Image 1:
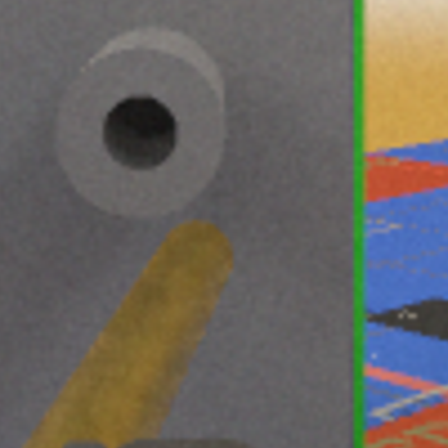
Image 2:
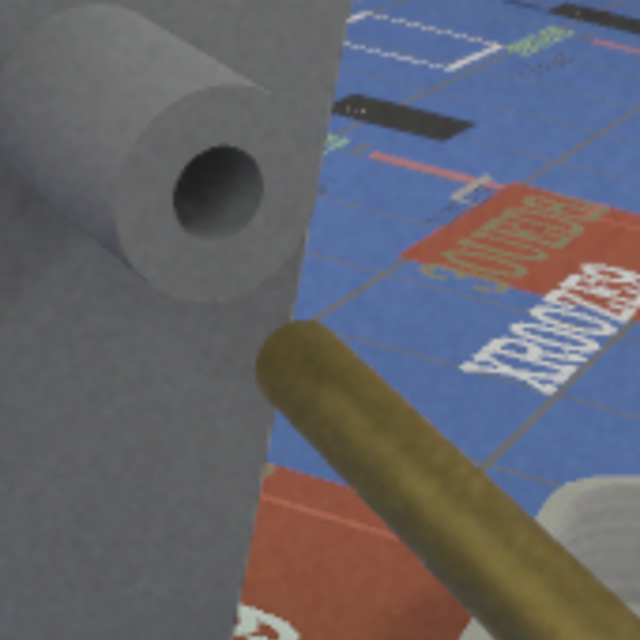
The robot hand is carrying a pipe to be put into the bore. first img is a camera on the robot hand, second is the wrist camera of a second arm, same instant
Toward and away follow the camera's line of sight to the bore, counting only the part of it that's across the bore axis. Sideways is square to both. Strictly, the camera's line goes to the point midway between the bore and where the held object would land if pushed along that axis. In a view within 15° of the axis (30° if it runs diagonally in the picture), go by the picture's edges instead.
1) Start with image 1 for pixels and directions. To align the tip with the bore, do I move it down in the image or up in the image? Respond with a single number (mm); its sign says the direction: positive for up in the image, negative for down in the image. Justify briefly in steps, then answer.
Tip at [196, 257], bore at [140, 132]
Gap along the axis ≈ 7.5 mm
Pushed straight in, it lands at [198, 241]
Its miss has a component of 108.8 px down in the image
Scale that way ≈ 9.01 px/mm
Offset = 108.8 / 9.01 = 12.1 mm
Answer: +12.1
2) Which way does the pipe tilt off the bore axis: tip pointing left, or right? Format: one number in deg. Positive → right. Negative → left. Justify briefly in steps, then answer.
Tip at [196, 257]
50 mm back along its center line: [113, 408]
If it were straight, that would be at [185, 408]
The difference has a component of 72.0 px left
At about 13.51 px/mm, that's 72.0 / 13.51 = 5.3 mm
Its tail end leans asin(5.3 / 50) = 6° that way, so its tip points right
Answer: +6
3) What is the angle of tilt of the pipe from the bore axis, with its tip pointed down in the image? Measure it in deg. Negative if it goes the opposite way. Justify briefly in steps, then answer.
Tip at [196, 257]
50 mm back along its center line: [113, 408]
If it were straight, that would be at [185, 408]
The difference has a component of 0.8 px down in the image
At about 13.51 px/mm, that's 0.8 / 13.51 = 0.1 mm
Its tail end leans asin(0.1 / 50) = 0° that way
Answer: 0
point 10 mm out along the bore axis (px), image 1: [135, 146]
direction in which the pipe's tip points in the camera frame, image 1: [0.11, 0.00, 0.99]
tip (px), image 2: [299, 364]
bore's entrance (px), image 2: [218, 193]
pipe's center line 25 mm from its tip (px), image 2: [414, 478]
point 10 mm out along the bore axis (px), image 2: [269, 229]
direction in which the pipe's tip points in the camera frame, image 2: [-0.35, -0.14, 0.93]
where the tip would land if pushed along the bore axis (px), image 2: [260, 333]
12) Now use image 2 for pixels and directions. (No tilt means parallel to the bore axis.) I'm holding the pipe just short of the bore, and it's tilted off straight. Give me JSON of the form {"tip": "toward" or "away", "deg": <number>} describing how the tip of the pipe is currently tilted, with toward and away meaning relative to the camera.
{"tip": "away", "deg": 5}
